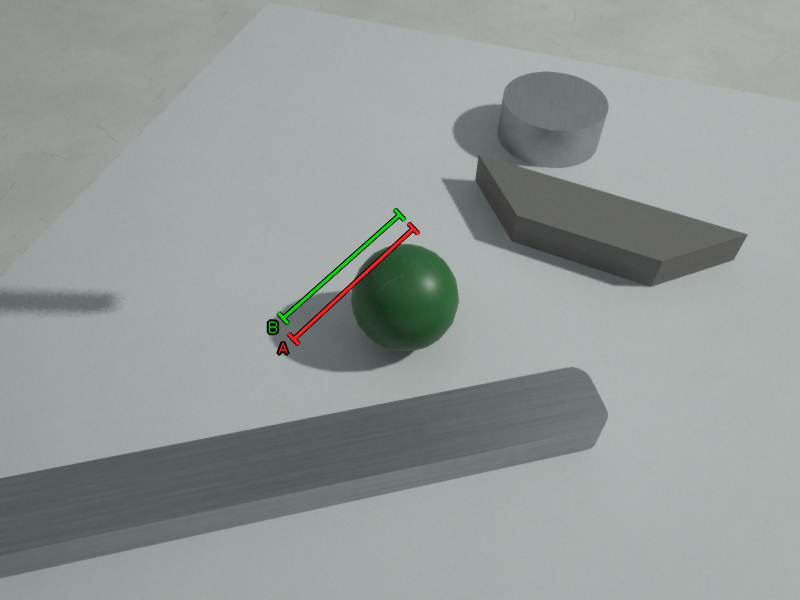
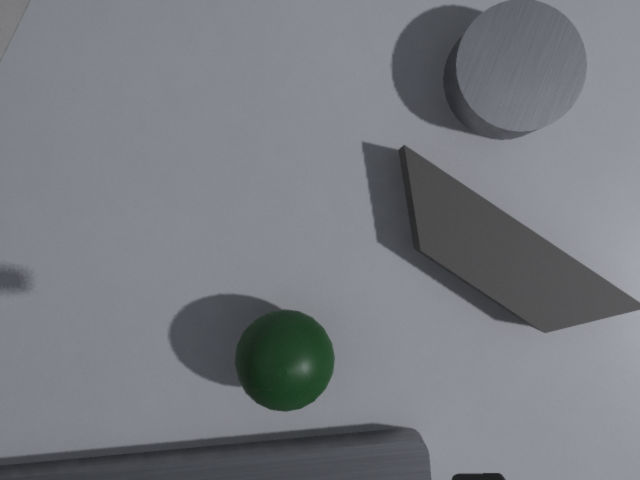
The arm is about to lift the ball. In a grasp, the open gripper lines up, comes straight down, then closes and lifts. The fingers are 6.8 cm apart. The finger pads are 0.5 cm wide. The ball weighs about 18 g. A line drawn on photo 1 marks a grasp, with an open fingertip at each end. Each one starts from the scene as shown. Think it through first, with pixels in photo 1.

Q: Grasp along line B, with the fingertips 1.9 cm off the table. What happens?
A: Open fingertips: (283, 318) and (399, 214)
Way in: clear.
Between the pads: nothing. They close 0.6 cm to the side of it.
Answer: The fingers miss it, and close on air.

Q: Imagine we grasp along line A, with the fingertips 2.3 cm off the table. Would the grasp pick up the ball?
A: Open fingertips: (293, 339) and (413, 228)
Way in: clear.
The fingers overlap it by 0.9 cm from their tips.
They meet a corner or a slope.
That's too steep for friction to hold.
Answer: No
